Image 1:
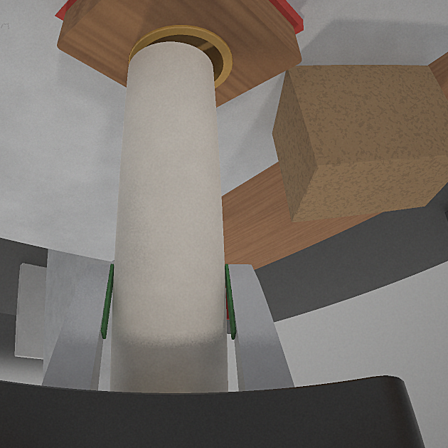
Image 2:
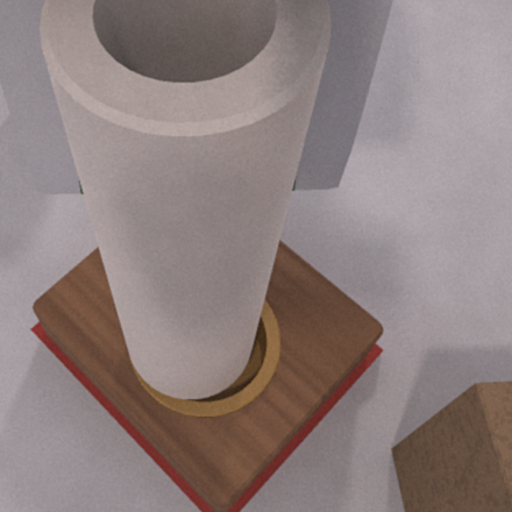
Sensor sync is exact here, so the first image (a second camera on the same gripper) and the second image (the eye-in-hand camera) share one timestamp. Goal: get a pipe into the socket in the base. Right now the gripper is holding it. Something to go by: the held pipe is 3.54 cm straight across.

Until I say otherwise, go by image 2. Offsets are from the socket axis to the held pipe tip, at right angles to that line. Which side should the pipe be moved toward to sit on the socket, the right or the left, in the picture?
right
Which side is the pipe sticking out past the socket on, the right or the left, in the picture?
left
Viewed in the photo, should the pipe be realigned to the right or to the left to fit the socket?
Right
